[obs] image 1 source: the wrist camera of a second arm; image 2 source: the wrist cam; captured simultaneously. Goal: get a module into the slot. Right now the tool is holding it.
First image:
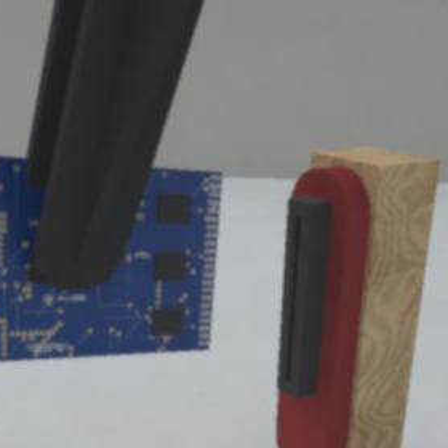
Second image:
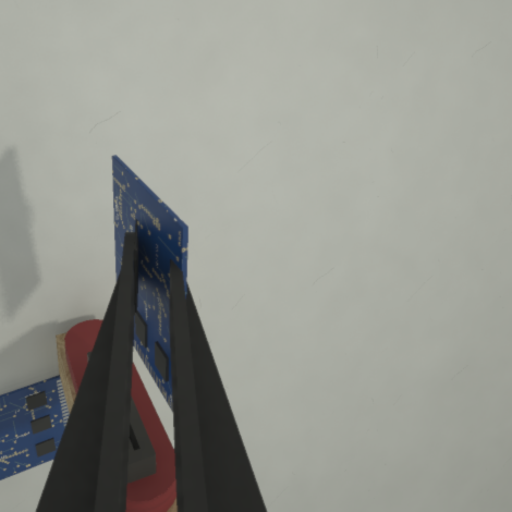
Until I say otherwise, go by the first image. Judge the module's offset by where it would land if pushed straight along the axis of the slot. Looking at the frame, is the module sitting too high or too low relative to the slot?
Too high
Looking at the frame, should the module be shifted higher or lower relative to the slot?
Lower
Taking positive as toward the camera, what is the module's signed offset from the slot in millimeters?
-3.4 mm
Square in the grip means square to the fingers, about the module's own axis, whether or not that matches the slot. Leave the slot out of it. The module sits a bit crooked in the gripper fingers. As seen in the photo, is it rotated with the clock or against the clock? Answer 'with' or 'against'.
against
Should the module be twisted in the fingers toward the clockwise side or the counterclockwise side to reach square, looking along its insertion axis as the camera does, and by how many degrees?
the clockwise side, 27 degrees
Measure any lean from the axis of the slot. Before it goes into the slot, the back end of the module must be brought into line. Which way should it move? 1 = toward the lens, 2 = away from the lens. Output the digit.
2
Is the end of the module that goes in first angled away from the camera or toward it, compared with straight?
away
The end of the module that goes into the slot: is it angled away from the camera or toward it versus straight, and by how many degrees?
Away from the camera, 4°
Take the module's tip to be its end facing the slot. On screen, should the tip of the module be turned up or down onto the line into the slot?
up
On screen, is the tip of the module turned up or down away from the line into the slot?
down
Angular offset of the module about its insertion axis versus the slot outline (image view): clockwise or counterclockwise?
counterclockwise
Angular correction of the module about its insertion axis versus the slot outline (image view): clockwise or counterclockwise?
clockwise
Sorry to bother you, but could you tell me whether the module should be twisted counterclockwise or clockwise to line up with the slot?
Clockwise
